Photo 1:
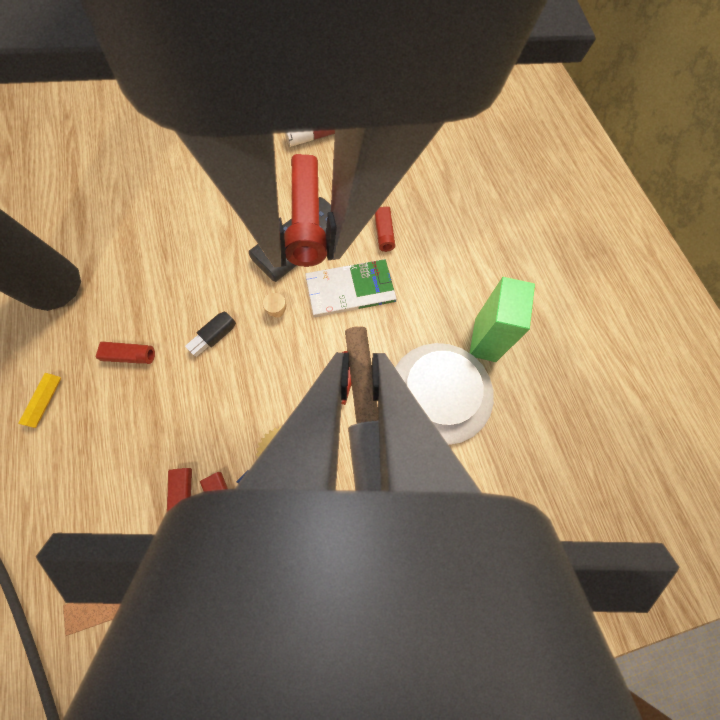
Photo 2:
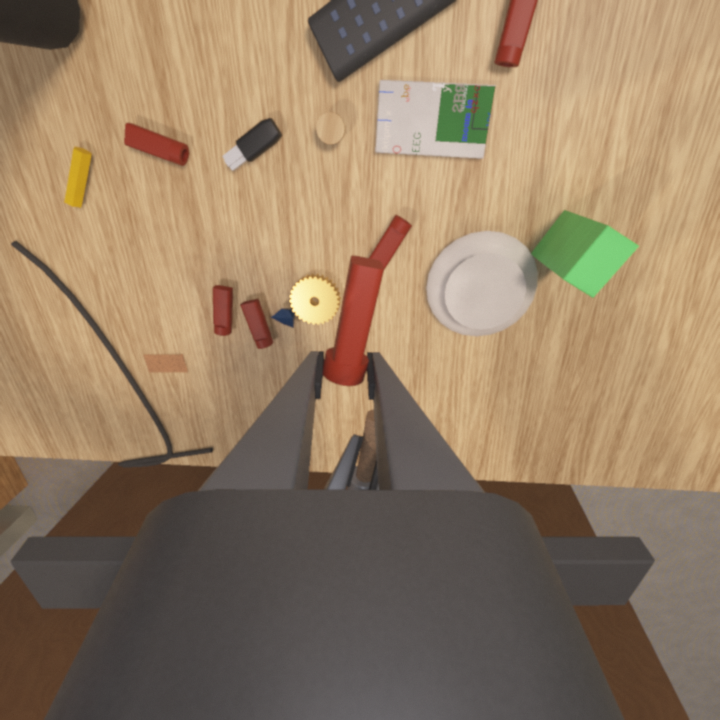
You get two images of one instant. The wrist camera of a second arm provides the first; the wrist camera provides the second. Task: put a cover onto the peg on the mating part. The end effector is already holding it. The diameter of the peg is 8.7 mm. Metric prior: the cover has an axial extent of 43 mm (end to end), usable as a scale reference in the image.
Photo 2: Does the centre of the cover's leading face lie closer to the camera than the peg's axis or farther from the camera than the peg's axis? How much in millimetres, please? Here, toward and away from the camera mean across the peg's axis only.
closer, 14.6 mm

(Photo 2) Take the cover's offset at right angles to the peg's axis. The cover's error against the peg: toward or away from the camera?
Toward

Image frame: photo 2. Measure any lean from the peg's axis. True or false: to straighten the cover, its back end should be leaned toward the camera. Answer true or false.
true

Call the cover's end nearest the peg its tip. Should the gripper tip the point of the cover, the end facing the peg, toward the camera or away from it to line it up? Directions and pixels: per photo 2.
Away from it

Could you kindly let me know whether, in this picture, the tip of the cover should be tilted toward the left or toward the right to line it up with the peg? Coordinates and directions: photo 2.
The tip should be tilted toward the right.

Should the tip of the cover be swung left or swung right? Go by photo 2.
It should be swung right.
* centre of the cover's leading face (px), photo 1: (305, 254)
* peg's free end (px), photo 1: (355, 330)
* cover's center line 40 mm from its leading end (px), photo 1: (304, 176)
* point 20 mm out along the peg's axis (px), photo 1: (349, 285)
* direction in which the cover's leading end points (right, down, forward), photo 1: [0.06, 0.92, -0.39]
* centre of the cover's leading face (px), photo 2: (343, 375)
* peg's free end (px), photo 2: (376, 415)
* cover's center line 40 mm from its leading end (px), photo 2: (365, 271)
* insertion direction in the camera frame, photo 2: [-0.13, 0.85, 0.51]
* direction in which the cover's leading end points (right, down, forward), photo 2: [-0.20, 0.89, 0.40]
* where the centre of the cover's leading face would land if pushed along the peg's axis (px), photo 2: (335, 431)
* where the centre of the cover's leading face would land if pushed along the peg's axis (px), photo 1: (312, 321)

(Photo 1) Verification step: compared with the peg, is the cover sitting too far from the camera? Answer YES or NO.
NO

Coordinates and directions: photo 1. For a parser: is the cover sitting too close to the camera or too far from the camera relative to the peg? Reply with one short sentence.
It is too close to the camera.
